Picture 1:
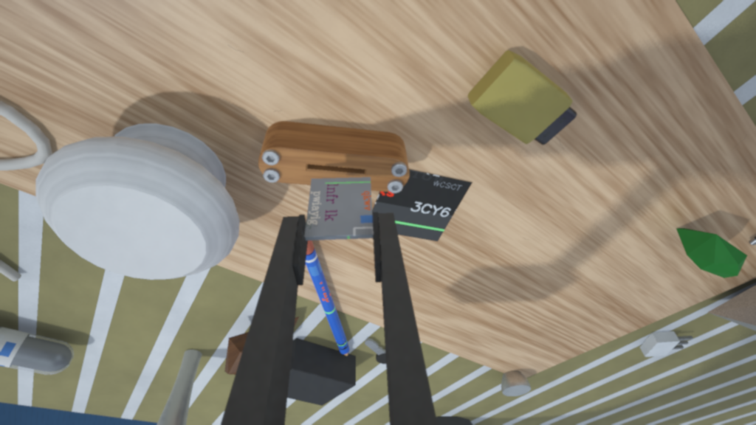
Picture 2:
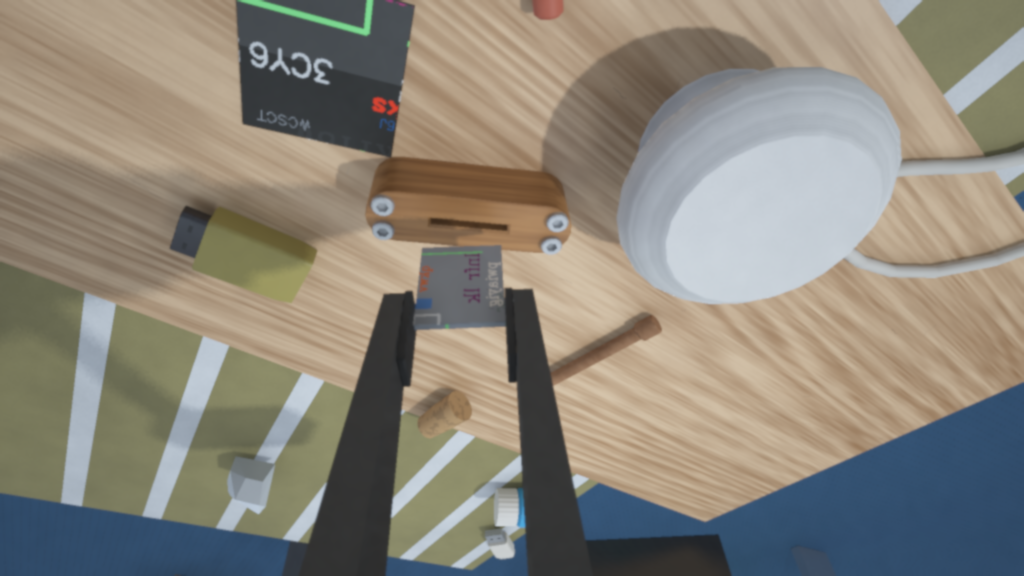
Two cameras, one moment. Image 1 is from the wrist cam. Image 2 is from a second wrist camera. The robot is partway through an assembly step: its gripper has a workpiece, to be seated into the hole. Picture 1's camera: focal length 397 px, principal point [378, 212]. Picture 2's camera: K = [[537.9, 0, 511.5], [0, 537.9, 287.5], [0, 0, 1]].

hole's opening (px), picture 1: [336, 170]
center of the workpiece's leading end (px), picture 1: [341, 179]
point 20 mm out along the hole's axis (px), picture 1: [334, 201]
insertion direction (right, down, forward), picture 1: [-0.05, -0.70, 0.72]
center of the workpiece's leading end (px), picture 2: [461, 248]
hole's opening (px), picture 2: [469, 225]
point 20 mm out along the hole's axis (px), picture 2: [468, 268]
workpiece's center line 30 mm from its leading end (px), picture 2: [460, 320]
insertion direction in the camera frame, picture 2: [-0.05, -0.69, 0.72]
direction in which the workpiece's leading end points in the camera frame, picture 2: [-0.05, -0.69, 0.72]
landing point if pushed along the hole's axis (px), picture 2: [462, 231]
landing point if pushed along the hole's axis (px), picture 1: [341, 166]
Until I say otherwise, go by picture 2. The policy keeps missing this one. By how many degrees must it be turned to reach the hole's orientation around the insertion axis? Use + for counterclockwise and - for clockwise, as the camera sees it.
-9°
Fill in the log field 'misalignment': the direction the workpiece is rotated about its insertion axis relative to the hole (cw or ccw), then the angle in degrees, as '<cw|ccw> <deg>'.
ccw 9
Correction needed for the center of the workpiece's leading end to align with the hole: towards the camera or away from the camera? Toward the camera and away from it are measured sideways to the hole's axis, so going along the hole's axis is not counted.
towards
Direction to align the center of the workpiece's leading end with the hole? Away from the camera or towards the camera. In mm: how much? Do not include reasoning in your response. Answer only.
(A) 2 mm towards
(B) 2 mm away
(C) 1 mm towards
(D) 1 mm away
A
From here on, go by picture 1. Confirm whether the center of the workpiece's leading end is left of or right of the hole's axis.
right
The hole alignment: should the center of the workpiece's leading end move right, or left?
left
